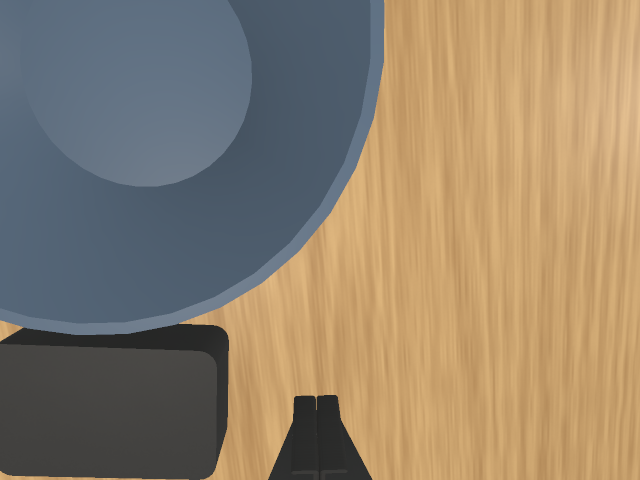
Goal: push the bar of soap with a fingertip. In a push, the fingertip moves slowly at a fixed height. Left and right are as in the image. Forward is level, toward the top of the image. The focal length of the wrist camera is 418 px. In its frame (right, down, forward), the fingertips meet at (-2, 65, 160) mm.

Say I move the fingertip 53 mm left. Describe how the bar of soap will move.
It slides along with almost no turn.

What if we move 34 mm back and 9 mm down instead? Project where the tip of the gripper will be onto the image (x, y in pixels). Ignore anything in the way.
(315, 469)

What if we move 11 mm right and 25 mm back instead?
(343, 465)

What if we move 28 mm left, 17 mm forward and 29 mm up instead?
(225, 414)

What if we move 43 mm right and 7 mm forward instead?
(427, 390)
